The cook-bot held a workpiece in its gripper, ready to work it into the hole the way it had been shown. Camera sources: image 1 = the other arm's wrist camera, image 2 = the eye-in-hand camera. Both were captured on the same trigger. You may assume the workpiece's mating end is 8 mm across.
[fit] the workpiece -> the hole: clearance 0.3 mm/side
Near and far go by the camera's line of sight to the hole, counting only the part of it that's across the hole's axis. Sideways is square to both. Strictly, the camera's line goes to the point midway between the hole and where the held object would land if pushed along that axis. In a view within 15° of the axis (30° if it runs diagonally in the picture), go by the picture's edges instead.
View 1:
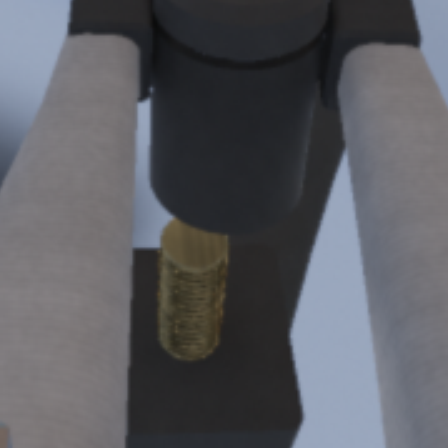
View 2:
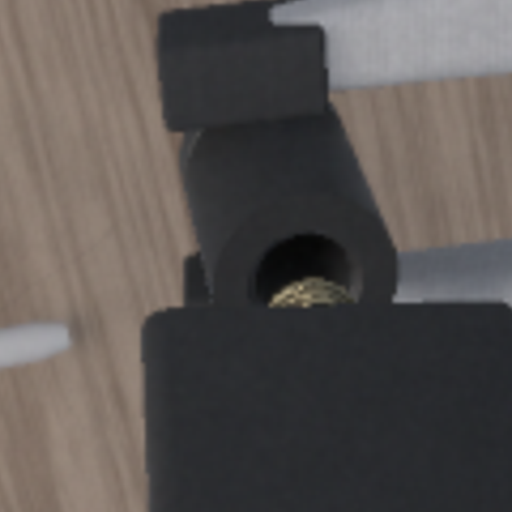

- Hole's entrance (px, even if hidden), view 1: (225, 176)
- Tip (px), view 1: (194, 239)
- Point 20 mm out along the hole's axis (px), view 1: (215, 296)
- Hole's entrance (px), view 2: (305, 283)
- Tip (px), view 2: (311, 321)
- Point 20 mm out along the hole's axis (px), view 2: (345, 402)
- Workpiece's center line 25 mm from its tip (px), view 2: (325, 498)
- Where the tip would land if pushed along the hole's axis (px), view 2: (290, 256)
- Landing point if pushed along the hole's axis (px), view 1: (199, 167)
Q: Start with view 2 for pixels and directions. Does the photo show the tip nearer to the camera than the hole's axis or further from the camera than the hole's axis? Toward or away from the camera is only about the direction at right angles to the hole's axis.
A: Nearer
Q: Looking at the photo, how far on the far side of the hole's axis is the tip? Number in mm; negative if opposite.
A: -2.9
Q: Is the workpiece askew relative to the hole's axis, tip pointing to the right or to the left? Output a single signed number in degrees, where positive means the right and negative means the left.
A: +7
